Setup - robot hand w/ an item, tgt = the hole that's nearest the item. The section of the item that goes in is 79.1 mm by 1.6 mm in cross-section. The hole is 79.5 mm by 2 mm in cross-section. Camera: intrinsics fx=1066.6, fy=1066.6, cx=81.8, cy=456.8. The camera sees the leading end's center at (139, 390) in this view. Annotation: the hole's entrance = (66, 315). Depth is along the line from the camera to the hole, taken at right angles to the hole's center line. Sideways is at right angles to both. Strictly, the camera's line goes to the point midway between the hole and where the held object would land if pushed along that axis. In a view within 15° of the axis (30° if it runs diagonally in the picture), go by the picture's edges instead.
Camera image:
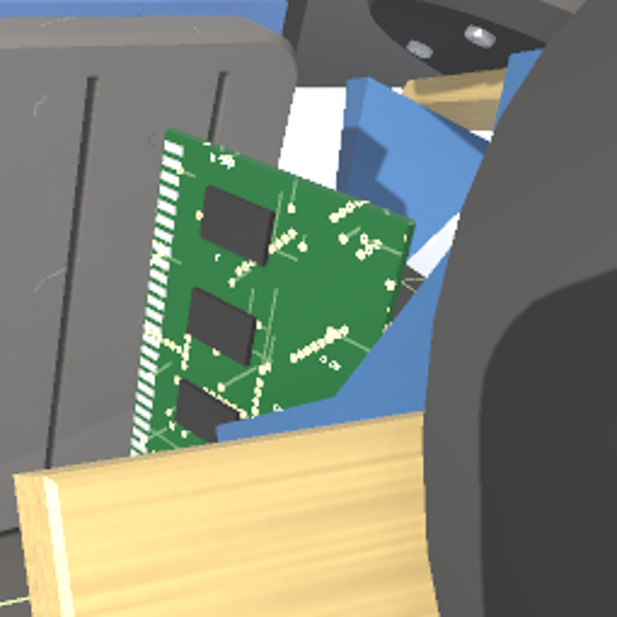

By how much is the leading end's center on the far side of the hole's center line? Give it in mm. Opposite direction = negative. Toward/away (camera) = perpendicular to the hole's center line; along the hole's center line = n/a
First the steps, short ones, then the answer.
Leading end at (139, 390), hole at (66, 315)
Gap along the axis ≈ 24.8 mm
Pushed straight in, it lands at (66, 315)
Its miss has a component of 0.2 px to the near side
Scale that way ≈ 4.59 px/mm
Offset = 0.2 / 4.59 = 0.0 mm
So: 0.0

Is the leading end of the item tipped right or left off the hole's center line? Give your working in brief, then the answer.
Leading end at (139, 390)
10 mm back along its center line: (183, 419)
If it were straight, that would be at (173, 425)
The difference has a component of 11.6 px right
At about 6.88 px/mm, that's 11.6 / 6.88 = 1.7 mm
Its back end leans asin(1.7 / 10) = 10° that way, so its leading end points left
So: left
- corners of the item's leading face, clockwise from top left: (163, 142), (172, 140), (121, 583), (113, 587)
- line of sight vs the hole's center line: 40 degrees
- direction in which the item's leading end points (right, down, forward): [-0.60, -0.46, 0.65]
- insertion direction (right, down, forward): [-0.46, -0.55, 0.69]
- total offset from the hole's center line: 0.1 mm
